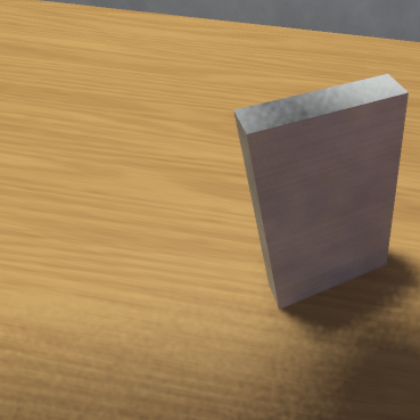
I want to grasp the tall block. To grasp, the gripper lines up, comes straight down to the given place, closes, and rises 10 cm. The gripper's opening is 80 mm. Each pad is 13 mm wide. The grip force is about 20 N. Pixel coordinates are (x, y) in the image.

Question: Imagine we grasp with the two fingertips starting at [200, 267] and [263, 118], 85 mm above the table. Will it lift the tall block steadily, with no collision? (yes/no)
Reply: no
